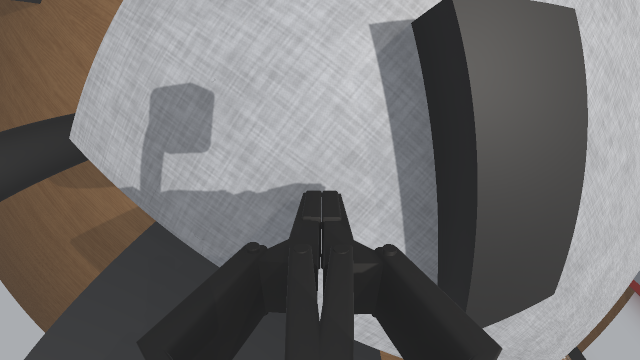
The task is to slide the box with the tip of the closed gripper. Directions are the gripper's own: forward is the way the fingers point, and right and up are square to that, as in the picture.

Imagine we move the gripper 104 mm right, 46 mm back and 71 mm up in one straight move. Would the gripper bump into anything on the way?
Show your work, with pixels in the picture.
Path of the gripper's tip: [321, 213] to [580, 96]
Height above the table: 15 mm to 62 mm
After 64 mm, a finger hits the box at [477, 143].
Answer: Yes
